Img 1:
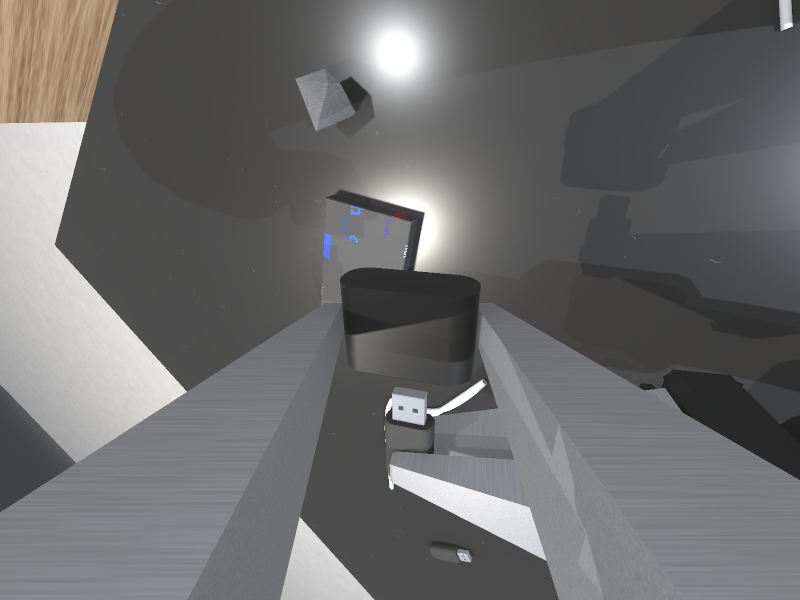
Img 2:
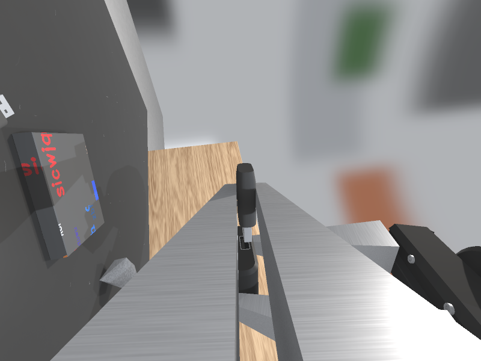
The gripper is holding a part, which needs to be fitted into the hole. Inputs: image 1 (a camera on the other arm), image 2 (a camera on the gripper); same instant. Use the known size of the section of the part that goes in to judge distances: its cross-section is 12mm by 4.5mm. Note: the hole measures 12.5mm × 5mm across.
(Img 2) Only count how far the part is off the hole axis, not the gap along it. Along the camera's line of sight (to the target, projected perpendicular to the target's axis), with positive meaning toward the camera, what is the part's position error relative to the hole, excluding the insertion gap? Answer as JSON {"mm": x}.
{"mm": 3.6}
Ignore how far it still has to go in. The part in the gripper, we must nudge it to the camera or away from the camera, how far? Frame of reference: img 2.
Away from the camera, 3.6 mm.
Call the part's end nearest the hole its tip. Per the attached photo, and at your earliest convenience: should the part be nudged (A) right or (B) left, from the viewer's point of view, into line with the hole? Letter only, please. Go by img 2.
B
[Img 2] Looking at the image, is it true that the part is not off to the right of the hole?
No
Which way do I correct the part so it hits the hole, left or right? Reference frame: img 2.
left
